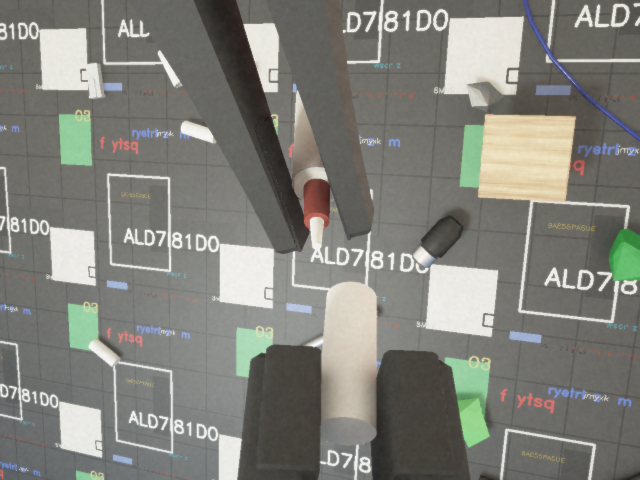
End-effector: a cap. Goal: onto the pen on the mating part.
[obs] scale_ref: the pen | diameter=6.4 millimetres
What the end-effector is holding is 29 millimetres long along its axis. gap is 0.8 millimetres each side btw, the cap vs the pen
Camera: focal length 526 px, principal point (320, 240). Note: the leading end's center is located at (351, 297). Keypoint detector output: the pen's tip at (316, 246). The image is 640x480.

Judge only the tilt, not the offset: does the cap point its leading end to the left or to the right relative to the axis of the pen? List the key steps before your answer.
Leading end at (351, 297)
20 mm back along its center line: (347, 384)
If it were straight, that would be at (356, 387)
The difference has a component of 8.4 px to the left
At about 5.58 px/mm, that's 8.4 / 5.58 = 1.5 mm
Its rear end leans asin(1.5 / 20) = 4° that way, so its leading end points to the right
Final answer: right
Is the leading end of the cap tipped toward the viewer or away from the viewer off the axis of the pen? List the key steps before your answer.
If it were straight, the cap would be seen about 54° from end-on
It's seen about 51° from end-on
Its rear end leans 54 - 51 = 3° toward the viewer, so its leading end points away from the viewer
Final answer: away
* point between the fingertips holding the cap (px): (346, 376)
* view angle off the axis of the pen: 49°
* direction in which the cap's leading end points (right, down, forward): [0.08, -0.70, 0.71]
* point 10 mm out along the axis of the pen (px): (316, 283)
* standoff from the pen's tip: 11.3 mm
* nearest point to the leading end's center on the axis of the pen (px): (316, 288)
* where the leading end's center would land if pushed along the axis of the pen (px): (349, 254)
